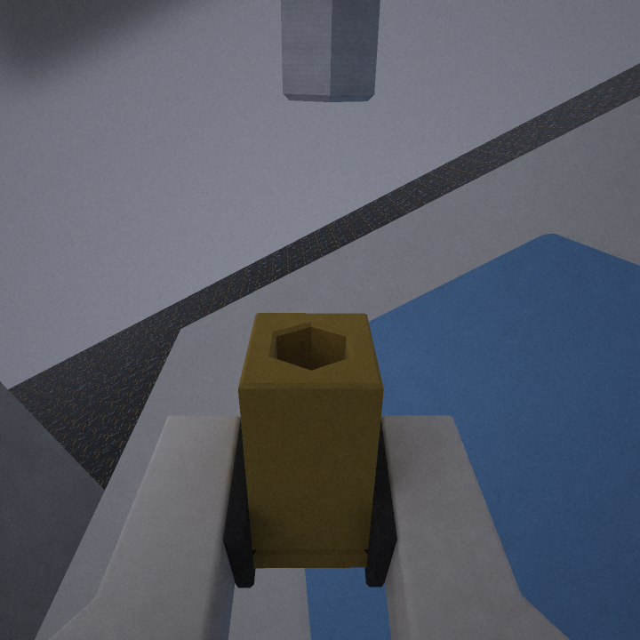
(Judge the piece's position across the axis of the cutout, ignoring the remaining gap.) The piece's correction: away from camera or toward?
Toward the camera.
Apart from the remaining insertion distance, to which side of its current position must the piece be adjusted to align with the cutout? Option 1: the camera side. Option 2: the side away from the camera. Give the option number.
1
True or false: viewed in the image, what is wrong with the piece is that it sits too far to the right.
True
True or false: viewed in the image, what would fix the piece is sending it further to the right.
False
